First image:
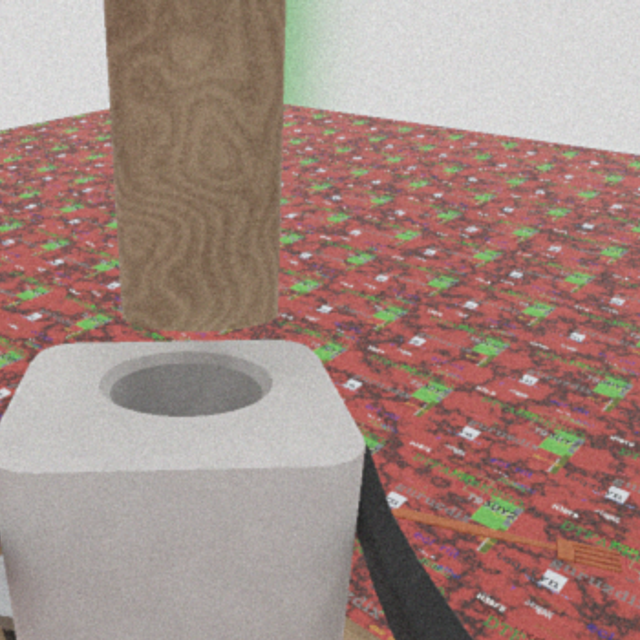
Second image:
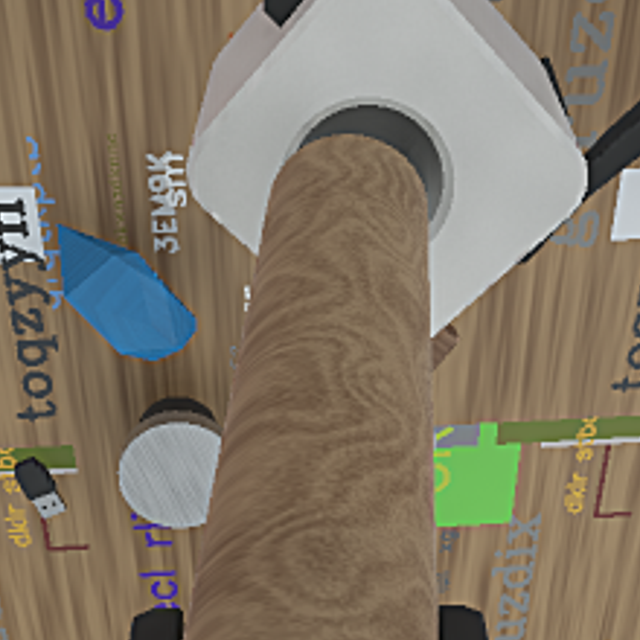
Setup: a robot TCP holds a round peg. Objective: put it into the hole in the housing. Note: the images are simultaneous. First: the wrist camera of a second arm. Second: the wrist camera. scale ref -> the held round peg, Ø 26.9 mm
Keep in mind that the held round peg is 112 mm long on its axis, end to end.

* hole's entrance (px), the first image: x=185, y=380
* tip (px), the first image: x=200, y=313
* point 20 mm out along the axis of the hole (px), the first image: x=184, y=267
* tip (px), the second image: x=347, y=214
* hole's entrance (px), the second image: x=366, y=189
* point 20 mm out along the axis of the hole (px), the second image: x=368, y=237
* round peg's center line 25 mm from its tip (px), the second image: x=341, y=292
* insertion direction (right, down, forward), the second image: [0.01, -0.68, 0.73]
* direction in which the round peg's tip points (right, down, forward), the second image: [0.06, -0.72, 0.69]
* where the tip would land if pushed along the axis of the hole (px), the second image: x=347, y=187
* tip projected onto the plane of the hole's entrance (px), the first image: x=200, y=375
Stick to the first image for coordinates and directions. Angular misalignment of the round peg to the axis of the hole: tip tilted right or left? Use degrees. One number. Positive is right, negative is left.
+1
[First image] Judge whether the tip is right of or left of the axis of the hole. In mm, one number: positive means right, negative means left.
+2.6
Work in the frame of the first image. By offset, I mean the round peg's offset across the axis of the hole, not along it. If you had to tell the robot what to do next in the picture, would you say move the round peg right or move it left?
I'd say move it left.
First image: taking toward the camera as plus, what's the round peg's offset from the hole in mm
-2.2 mm
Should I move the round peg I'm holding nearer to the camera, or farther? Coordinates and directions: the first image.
I should move it nearer.
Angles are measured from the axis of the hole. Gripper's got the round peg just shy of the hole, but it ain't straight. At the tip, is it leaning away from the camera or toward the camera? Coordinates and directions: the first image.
Toward
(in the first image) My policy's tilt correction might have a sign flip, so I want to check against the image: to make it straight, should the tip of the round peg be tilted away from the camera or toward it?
The tip should be tilted away from the camera.
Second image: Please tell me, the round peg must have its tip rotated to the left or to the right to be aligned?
To the left.
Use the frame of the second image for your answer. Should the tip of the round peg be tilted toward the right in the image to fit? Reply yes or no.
no
